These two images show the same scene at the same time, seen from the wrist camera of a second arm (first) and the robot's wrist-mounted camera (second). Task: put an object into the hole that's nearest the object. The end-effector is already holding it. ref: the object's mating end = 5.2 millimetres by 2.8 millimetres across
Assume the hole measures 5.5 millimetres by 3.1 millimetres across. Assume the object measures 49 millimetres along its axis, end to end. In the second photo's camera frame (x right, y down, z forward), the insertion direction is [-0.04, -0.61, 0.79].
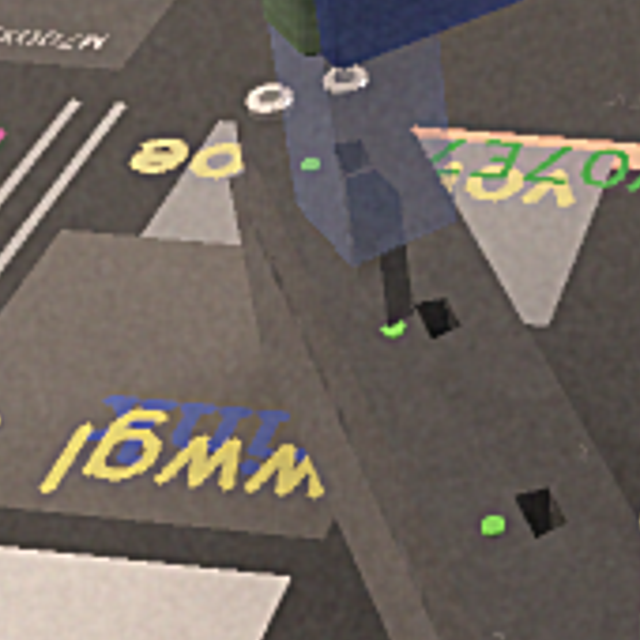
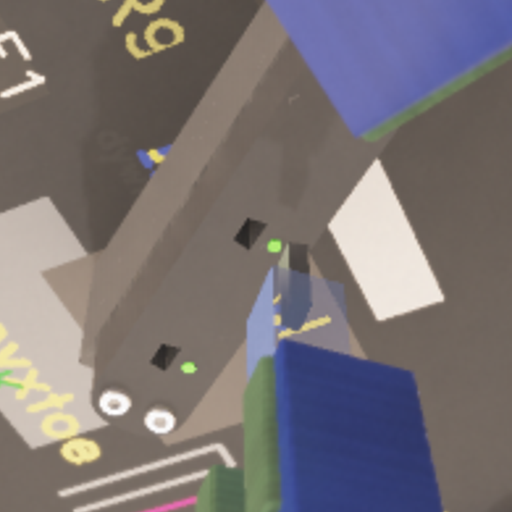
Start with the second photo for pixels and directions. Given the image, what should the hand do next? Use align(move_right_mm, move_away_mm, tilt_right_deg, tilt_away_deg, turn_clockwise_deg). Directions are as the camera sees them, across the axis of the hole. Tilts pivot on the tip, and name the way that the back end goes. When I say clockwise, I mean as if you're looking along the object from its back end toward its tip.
align(-6.1, -0.2, 1, 0, 11)
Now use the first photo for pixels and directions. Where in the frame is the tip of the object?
(389, 308)
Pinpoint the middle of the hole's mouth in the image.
(437, 316)
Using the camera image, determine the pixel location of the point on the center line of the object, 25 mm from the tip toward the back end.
(360, 89)
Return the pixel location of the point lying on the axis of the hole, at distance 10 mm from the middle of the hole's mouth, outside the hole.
(428, 237)
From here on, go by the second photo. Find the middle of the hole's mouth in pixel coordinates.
(249, 233)
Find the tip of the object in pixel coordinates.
(292, 254)
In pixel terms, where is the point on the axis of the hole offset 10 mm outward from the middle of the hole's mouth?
(250, 273)
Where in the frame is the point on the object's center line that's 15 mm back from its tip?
(295, 320)
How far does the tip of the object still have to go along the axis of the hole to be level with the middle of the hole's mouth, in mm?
5.8 mm
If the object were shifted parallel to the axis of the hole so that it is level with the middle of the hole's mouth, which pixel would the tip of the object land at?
(290, 232)
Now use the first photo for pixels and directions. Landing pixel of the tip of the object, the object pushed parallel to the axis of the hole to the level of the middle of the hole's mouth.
(395, 354)
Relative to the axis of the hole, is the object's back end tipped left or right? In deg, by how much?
0°
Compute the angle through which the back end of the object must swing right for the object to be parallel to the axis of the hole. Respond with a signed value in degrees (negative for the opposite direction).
0
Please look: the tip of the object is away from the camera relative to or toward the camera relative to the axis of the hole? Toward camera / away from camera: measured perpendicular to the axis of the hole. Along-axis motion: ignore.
toward
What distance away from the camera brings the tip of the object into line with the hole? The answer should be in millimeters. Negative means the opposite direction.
4.3
